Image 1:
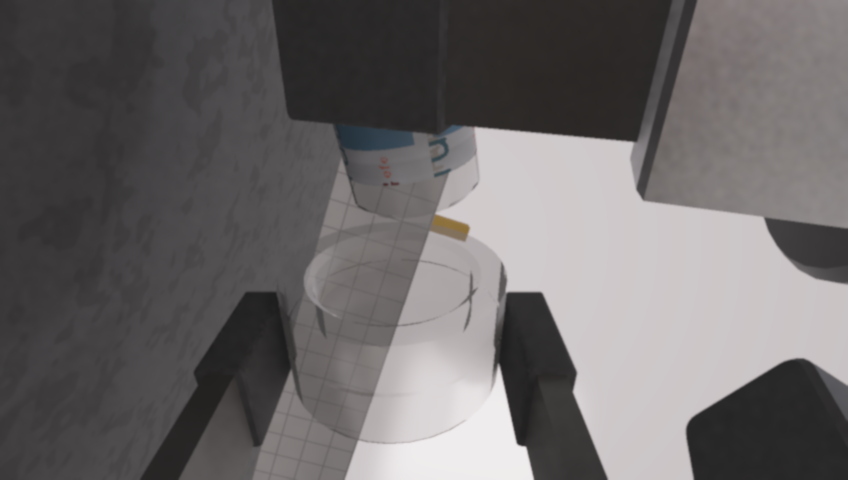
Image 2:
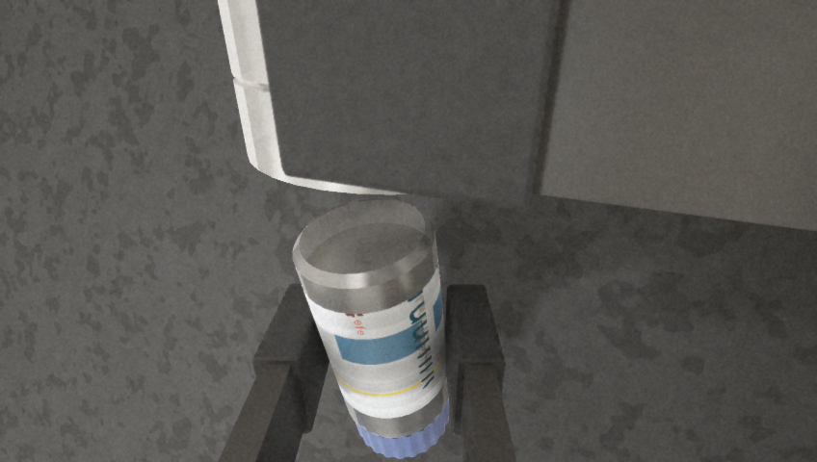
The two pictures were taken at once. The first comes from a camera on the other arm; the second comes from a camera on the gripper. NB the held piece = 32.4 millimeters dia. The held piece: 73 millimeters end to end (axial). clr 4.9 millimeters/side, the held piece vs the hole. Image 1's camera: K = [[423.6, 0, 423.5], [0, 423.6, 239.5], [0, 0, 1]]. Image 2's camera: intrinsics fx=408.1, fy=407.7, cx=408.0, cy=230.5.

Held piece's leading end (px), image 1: (417, 191)
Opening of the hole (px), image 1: (393, 269)
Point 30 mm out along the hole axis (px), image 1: (389, 158)
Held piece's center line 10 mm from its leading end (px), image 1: (410, 154)
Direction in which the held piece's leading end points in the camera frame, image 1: [0.17, 0.85, 0.50]
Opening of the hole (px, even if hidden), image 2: (397, 140)
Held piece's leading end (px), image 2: (362, 231)
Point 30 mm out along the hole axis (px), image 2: (400, 262)
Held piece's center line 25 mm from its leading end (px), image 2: (379, 308)
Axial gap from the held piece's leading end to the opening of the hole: 0.0195 m
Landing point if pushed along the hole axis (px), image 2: (356, 145)
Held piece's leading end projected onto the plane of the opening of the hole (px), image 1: (418, 257)

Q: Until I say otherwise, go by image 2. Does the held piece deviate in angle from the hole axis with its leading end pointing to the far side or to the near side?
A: Near side

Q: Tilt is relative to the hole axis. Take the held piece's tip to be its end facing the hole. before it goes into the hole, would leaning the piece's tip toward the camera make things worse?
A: yes

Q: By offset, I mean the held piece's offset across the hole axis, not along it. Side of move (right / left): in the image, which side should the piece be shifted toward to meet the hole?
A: Right

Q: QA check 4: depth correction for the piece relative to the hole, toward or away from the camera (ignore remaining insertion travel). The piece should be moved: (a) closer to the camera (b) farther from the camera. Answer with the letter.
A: b

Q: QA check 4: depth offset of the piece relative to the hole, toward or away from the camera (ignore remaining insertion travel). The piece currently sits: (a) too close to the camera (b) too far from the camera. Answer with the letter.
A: a

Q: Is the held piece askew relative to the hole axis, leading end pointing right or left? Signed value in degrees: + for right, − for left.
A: -7

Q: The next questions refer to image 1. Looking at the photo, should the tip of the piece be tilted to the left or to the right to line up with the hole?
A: To the left.

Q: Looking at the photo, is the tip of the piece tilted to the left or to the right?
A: To the right.
